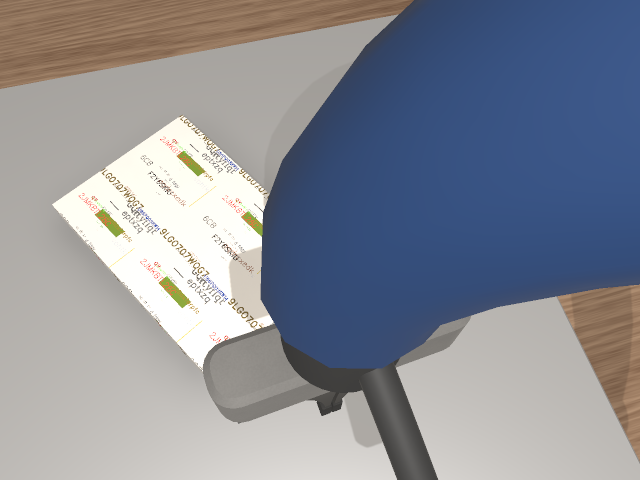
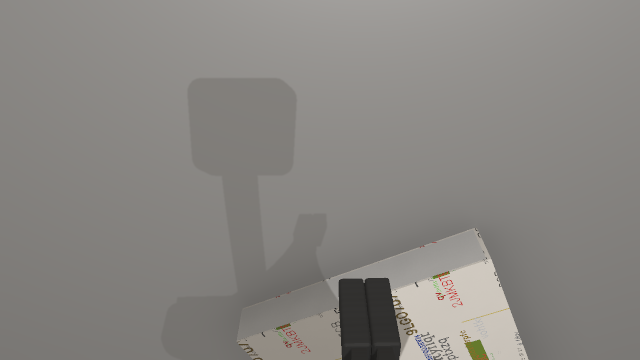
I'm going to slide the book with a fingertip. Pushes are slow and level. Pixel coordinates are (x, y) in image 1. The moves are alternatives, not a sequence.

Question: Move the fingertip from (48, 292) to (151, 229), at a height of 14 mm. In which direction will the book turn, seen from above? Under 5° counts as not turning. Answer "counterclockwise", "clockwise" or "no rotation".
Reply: clockwise

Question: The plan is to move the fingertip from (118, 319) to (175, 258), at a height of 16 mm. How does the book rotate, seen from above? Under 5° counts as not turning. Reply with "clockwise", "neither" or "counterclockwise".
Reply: neither

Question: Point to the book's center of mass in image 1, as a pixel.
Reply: (196, 238)

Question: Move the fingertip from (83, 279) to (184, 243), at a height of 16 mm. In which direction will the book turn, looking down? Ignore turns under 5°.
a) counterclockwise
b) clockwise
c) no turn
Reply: c

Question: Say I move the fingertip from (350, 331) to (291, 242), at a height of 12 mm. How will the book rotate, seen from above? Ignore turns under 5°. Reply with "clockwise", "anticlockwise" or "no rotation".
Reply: anticlockwise

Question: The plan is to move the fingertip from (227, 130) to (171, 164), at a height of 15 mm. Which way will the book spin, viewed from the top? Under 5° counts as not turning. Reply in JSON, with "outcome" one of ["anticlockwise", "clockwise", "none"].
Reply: {"outcome": "anticlockwise"}

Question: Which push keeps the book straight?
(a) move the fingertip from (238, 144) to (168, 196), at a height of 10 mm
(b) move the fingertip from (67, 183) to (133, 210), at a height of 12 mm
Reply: (b)

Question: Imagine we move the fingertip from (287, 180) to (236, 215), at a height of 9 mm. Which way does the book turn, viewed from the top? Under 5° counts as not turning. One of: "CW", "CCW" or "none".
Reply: none

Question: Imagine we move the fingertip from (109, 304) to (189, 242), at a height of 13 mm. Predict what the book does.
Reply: It slides along with almost no turn.

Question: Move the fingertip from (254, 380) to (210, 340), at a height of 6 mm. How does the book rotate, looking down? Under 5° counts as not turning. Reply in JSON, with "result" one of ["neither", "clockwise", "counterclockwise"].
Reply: {"result": "clockwise"}

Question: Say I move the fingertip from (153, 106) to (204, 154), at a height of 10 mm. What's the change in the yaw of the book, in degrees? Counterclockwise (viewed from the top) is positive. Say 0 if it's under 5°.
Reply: -11

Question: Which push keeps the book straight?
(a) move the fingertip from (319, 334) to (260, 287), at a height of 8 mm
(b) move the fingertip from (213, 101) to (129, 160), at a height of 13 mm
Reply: (a)

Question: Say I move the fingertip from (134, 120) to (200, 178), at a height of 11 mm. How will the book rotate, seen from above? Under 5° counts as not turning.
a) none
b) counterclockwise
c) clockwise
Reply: c

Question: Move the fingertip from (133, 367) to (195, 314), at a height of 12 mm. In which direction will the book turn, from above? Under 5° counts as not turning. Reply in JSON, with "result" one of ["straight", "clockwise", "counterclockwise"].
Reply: {"result": "counterclockwise"}
